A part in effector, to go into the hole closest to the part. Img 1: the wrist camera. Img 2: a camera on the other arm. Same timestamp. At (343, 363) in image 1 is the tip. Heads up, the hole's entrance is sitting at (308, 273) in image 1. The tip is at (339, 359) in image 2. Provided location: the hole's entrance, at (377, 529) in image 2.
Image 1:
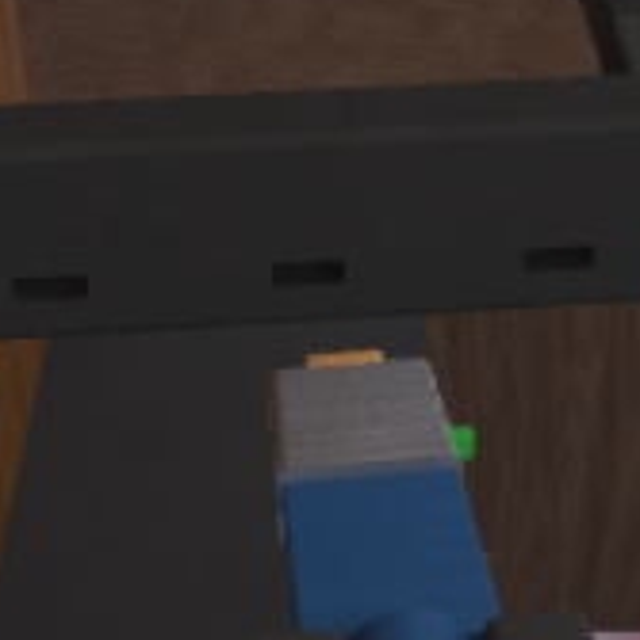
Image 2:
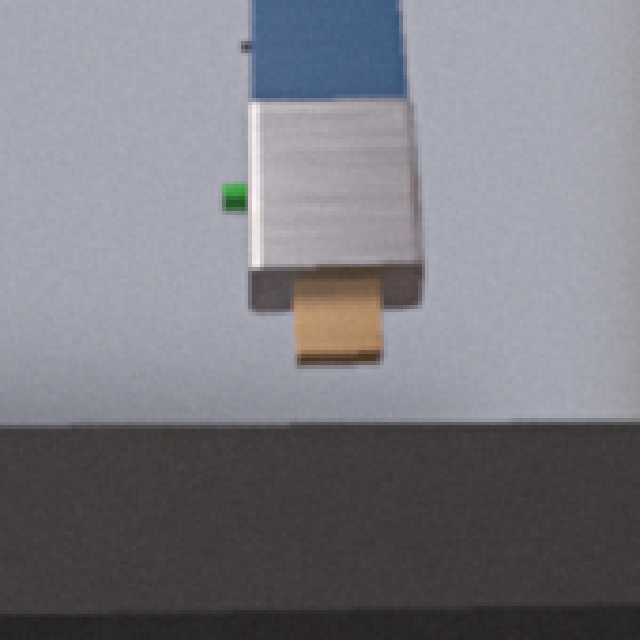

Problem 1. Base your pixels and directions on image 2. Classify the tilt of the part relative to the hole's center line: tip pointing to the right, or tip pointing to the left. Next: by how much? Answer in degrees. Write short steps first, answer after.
Tip at (339, 359)
30 mm back along its center line: (329, 116)
If it were straight, that would be at (337, 119)
The difference has a component of 8.2 px to the left
At about 9.03 px/mm, that's 8.2 / 9.03 = 0.9 mm
Its rear end leans asin(0.9 / 30) = 2° that way, so its tip points to the right
So: 2° right
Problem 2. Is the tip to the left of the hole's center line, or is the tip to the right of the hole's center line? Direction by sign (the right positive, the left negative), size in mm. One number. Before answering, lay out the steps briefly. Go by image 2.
Tip at (339, 359), hole at (377, 529)
Gap along the axis ≈ 18.5 mm
Pushed straight in, it lands at (340, 544)
Its miss has a component of 37.0 px to the left
Scale that way ≈ 11.32 px/mm
Offset = 37.0 / 11.32 = 3.3 mm
So: -3.3
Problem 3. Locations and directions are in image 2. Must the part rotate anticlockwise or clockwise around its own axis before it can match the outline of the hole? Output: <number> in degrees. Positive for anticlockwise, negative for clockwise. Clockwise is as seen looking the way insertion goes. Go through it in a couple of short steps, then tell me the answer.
Across its tip, its midline runs from (297, 360) to (381, 357)
Matched to the hole, that would run from (297, 360) to (381, 357)
So it's rolled about 0°
So: 0
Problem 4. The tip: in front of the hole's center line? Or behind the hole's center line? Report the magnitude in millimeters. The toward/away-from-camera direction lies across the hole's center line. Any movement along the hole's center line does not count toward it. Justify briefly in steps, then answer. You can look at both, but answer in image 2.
Image 2: tip at (339, 359), hole at (377, 529)
Image 1: tip at (343, 363), hole at (308, 273)
Let g be the gap along the axis, d the offset away from image 2's camera, and s the offset to the right in image 2
s ≈ -3.3 mm
In image 2 it looks 15.2 mm out along the axis: 0.88 g - 0.47 d - 0.01 s = 15.2
In image 1 it looks 10.5 mm out along the axis: 0.44 g + 0.89 d - 0.1 s = 10.5
Solving: g = 18.5 mm, d = 2.3 mm
So: 2.3 mm behind
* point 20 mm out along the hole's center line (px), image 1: (316, 352)
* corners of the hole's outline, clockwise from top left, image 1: (271, 264), (344, 259), (344, 283), (271, 287)
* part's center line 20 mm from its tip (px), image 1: (362, 455)
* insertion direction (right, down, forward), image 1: [-0.11, -0.23, 0.97]
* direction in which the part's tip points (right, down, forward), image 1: [-0.14, -0.21, 0.97]
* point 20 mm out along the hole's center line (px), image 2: (372, 331)
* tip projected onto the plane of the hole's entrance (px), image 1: (334, 290)
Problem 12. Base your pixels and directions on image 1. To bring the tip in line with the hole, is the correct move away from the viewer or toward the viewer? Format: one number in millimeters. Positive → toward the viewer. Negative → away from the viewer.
2.7
